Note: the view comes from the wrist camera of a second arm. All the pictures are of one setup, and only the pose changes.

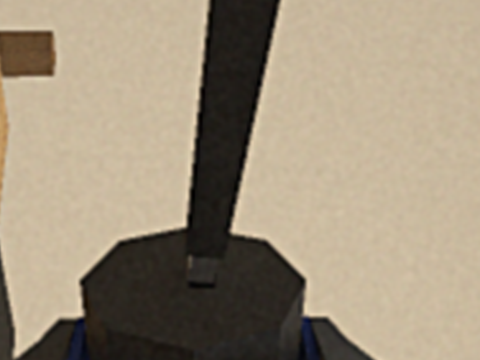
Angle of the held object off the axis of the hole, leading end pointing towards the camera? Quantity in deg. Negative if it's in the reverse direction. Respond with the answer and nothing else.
-9
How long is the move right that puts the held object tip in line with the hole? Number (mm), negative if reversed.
0
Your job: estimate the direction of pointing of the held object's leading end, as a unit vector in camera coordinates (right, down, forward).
[-0.12, 0.68, 0.73]

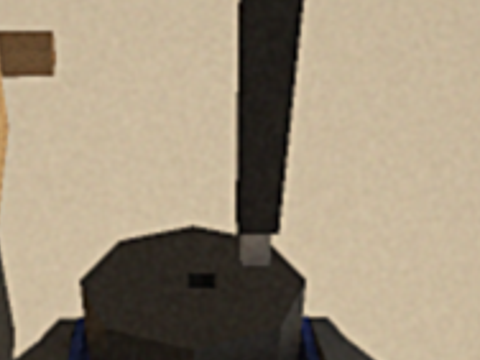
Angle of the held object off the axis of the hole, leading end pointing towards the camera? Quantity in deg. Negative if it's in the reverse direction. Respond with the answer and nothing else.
1
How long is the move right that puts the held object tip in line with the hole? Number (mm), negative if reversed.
-7
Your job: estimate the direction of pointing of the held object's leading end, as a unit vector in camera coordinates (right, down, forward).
[-0.01, 0.80, 0.60]

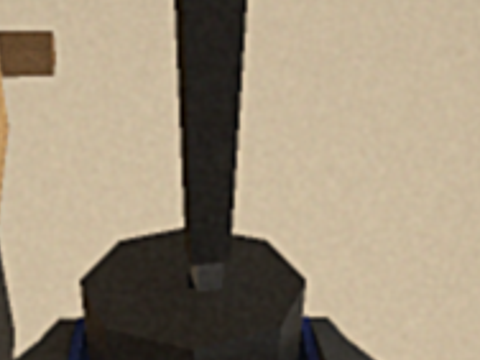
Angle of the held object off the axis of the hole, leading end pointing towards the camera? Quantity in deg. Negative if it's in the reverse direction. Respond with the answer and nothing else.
-3
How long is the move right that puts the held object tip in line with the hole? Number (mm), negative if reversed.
-1
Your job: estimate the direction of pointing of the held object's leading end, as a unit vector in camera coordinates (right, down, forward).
[0.00, 0.75, 0.66]

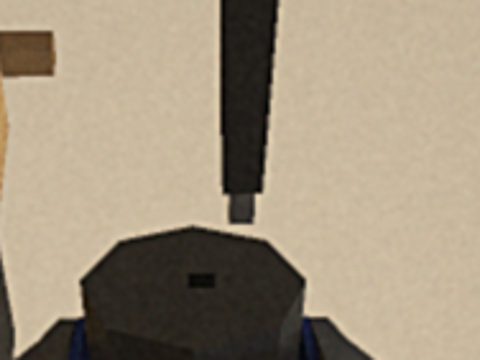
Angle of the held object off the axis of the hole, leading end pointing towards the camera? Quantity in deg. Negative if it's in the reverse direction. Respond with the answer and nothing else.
0
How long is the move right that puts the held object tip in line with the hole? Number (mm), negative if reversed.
-5
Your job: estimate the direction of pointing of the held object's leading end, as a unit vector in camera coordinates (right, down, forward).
[0.00, 0.79, 0.62]

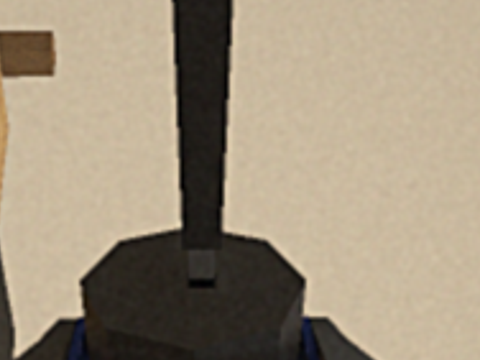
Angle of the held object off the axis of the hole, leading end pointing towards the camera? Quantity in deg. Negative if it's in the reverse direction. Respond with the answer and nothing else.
0
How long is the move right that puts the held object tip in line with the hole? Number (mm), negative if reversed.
0
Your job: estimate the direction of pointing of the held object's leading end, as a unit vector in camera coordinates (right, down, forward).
[0.00, 0.79, 0.62]

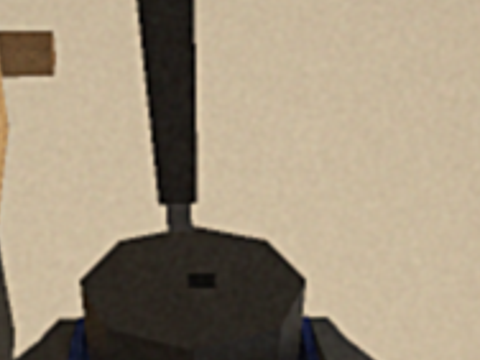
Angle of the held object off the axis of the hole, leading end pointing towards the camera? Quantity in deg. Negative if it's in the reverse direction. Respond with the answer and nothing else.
-5
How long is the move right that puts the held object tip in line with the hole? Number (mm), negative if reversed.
3
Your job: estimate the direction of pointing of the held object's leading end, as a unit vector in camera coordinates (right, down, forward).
[0.03, 0.73, 0.68]

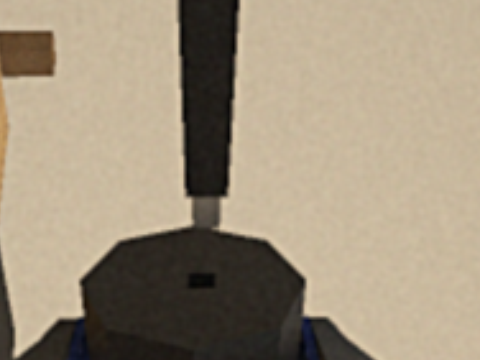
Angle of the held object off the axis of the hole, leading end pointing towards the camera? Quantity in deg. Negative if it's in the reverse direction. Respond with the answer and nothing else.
-5
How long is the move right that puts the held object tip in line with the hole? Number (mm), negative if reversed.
-1
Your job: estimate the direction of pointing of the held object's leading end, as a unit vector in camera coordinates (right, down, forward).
[0.00, 0.73, 0.68]

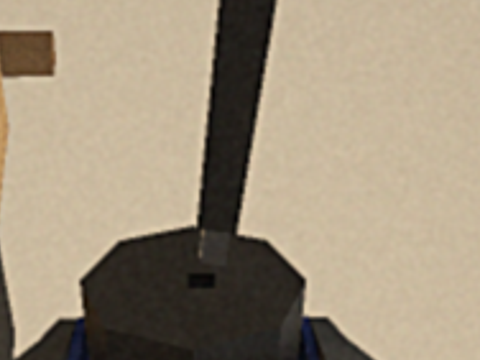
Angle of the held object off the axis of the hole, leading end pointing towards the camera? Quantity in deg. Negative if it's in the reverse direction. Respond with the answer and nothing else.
14
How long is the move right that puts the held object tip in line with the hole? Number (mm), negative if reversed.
-1
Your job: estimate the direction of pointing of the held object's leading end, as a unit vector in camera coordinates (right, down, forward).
[-0.12, 0.90, 0.41]
